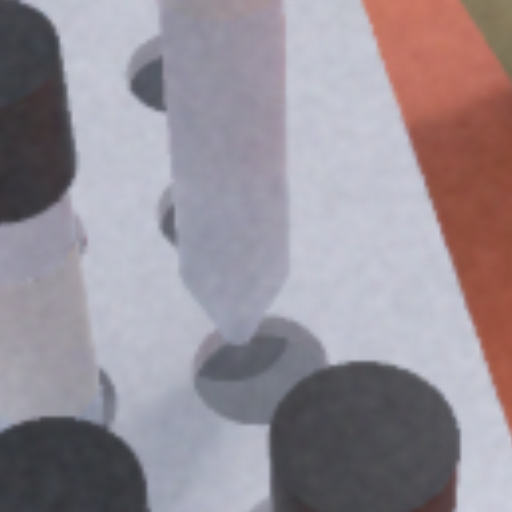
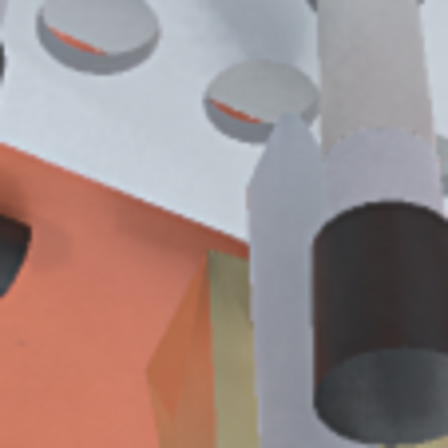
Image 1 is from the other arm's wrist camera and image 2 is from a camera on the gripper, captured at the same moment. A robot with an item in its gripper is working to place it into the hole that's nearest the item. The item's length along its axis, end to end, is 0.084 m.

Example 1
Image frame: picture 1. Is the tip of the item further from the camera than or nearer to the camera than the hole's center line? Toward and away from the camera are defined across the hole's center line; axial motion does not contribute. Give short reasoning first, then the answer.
Picture 1: tip at (238, 335), hole at (260, 368)
Picture 2: tip at (289, 119), hole at (262, 103)
Let g be the gap along the axis, d the offset away from picture 1's camera, and s the offset to the right in picture 1
s ≈ -1.9 mm
In picture 1 it looks 3.3 mm out along the axis: 0.59 g + 0.81 d + 0.01 s = 3.3
In picture 2 it looks 3.0 mm across the axis (right is positive): 0.77 d - 0.64 s = 3.0
Solving: g = 2.4 mm, d = 2.3 mm
Final answer: Further
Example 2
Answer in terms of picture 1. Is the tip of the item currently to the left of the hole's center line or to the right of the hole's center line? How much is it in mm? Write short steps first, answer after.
Tip at (238, 335), hole at (260, 368)
Gap along the axis ≈ 2.5 mm
Pushed straight in, it lands at (239, 350)
Its miss has a component of 20.1 px to the left
Scale that way ≈ 10.43 px/mm
Offset = 20.1 / 10.43 = 1.9 mm
Final answer: 1.9 mm left
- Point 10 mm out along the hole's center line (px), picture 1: (257, 304)
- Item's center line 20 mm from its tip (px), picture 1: (230, 180)
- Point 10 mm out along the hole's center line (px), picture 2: (260, 172)
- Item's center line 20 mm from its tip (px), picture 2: (303, 281)
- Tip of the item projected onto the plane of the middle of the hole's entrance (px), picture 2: (289, 103)
